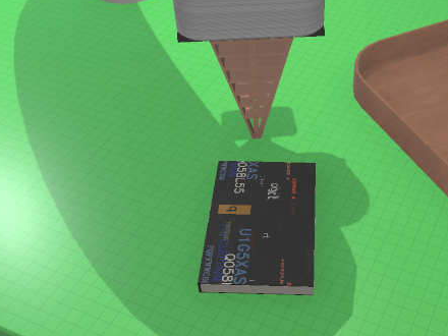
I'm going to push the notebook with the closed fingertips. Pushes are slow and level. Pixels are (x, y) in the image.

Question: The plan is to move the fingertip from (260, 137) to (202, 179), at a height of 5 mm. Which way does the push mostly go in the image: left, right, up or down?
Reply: left

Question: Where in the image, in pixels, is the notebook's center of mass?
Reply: (262, 222)

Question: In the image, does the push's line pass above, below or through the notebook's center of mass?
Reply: Above it

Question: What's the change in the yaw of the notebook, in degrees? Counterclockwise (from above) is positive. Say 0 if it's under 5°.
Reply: 16
